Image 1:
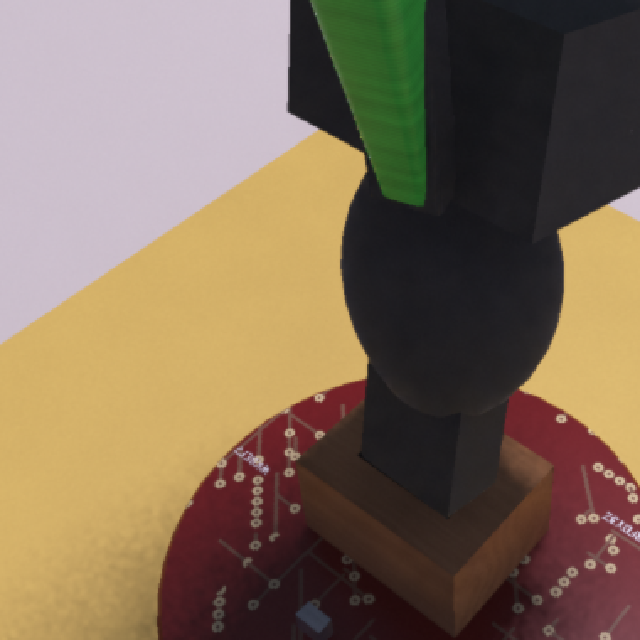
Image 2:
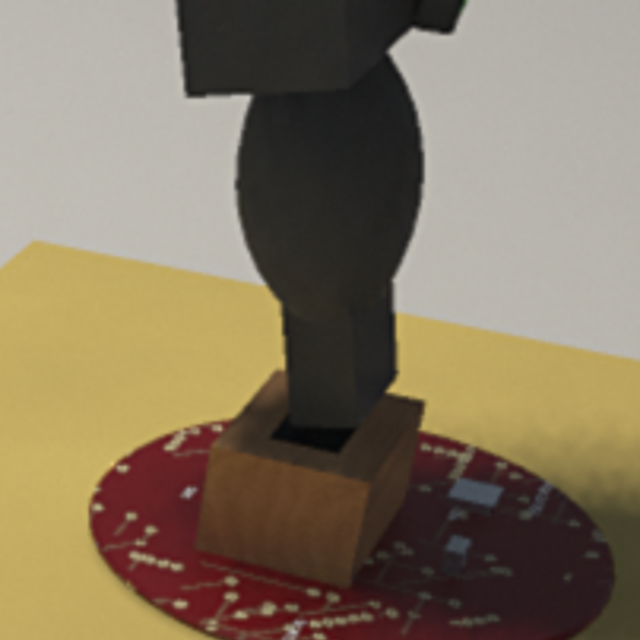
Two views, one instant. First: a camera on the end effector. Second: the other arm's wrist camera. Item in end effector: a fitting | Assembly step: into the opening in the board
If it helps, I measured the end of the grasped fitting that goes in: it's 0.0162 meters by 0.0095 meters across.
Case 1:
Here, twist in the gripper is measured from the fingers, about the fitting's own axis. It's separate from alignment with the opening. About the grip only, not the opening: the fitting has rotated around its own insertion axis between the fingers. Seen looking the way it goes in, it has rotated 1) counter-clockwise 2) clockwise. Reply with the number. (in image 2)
2

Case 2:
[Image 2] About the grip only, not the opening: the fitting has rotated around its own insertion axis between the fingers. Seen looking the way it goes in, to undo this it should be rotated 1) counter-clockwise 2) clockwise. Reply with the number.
1

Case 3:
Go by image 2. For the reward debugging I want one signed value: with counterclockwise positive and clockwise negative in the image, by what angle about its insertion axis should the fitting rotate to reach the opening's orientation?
4°

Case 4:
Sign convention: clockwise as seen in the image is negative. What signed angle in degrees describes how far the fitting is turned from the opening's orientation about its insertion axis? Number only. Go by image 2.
-4

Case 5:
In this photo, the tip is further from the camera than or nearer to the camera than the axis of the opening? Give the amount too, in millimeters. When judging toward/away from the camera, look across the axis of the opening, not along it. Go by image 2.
1.9 mm further

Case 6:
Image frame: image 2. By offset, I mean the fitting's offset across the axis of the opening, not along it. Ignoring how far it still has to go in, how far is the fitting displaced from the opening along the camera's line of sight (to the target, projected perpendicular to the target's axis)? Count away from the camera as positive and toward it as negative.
+1.9 mm

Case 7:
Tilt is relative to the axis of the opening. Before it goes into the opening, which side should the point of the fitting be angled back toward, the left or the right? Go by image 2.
It should be angled back toward the left.

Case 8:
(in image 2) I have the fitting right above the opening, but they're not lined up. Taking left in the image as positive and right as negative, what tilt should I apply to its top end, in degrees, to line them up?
-14°

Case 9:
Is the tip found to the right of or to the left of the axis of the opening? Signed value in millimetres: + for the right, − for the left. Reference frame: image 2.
2.7

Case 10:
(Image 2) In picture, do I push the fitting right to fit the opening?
No
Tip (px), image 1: (427, 471)
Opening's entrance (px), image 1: (425, 463)
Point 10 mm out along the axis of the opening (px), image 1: (423, 419)
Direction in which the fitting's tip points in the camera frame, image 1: [-0.12, 0.85, 0.51]
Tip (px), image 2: (345, 402)
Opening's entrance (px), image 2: (320, 422)
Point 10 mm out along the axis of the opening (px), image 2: (333, 356)
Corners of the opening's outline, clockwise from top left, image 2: (304, 392), (373, 407), (338, 454), (267, 438)
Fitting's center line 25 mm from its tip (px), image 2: (333, 230)
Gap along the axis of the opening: 2.6 mm
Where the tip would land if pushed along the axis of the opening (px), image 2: (341, 419)
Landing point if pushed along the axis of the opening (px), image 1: (427, 482)

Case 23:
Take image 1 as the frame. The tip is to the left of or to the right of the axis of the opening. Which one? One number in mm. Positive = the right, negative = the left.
0.3
